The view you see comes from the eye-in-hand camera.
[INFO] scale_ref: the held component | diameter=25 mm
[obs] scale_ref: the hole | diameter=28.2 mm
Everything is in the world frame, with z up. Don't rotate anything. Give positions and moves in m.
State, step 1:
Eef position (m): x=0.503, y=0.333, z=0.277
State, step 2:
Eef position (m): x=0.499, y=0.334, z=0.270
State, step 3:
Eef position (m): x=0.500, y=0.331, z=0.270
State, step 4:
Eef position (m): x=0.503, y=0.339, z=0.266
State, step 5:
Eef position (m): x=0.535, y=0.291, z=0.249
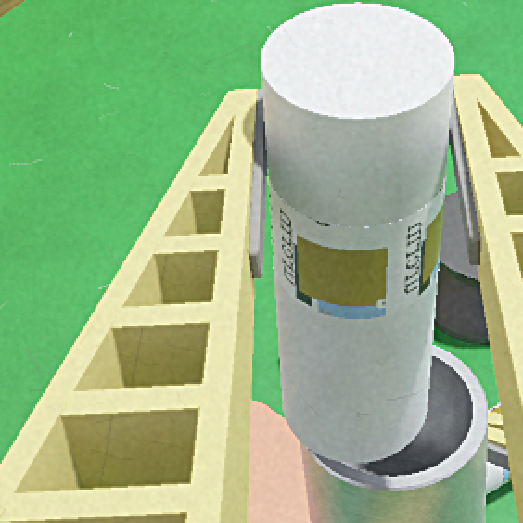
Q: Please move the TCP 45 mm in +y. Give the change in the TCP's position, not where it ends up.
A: x=0.000, y=0.045, z=0.000
